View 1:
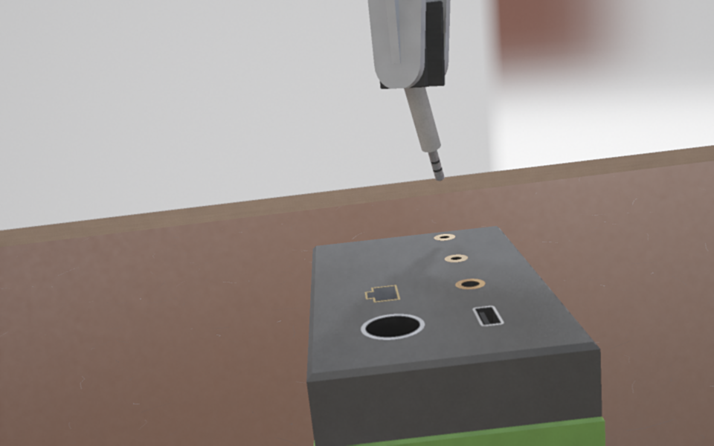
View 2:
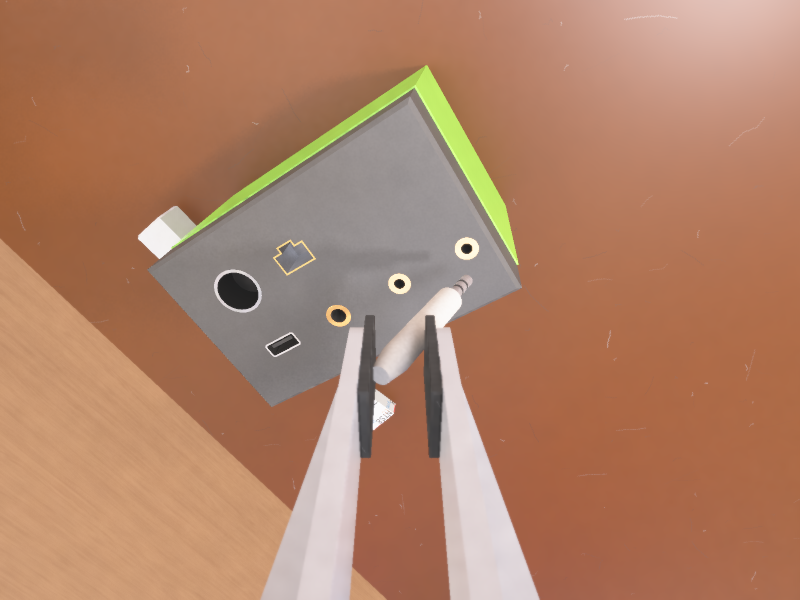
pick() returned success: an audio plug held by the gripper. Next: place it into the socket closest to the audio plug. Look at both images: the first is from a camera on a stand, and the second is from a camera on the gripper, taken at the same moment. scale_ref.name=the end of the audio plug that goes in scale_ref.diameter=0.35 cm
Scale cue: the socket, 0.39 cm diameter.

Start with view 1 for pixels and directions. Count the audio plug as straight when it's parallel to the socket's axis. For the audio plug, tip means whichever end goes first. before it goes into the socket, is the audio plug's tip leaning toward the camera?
no
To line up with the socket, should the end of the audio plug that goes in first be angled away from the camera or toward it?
toward
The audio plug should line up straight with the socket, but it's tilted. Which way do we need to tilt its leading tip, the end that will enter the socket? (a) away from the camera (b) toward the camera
b
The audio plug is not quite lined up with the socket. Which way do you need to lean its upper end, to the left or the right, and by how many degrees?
To the right, 10°
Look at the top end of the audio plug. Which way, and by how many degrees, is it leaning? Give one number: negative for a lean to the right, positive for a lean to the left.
+10°
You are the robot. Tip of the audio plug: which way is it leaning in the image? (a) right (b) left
a
